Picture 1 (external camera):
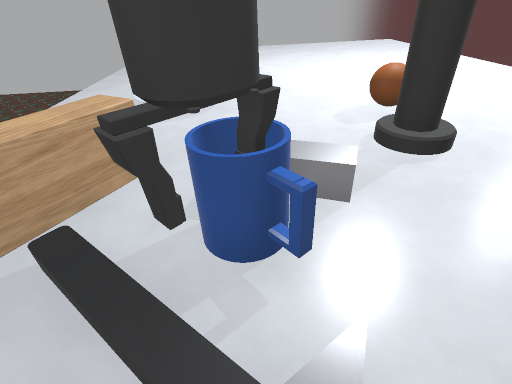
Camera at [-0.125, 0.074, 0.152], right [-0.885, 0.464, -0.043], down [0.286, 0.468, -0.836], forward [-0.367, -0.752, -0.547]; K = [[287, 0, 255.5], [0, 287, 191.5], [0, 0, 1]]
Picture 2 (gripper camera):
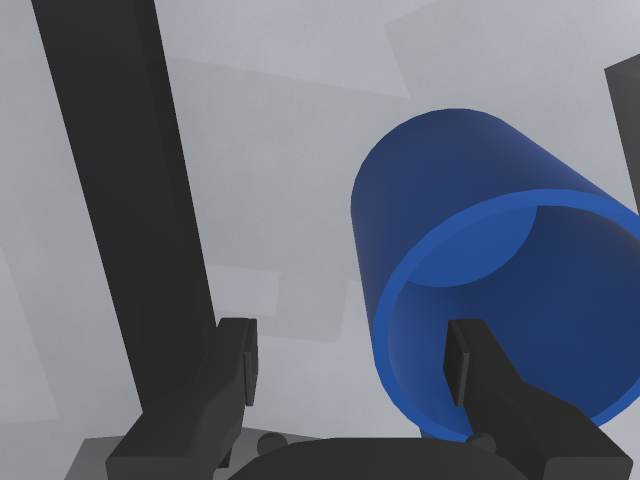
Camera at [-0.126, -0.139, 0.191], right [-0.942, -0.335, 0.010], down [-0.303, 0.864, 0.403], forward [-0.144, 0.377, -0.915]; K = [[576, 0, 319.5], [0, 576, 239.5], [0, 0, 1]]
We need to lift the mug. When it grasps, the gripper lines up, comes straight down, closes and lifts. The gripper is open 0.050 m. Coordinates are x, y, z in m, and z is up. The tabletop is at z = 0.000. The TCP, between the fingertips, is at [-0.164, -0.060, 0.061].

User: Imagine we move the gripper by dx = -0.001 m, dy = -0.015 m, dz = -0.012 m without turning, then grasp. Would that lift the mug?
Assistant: Yes

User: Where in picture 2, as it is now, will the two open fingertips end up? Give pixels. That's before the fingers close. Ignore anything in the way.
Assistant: [281, 276] and [462, 277]
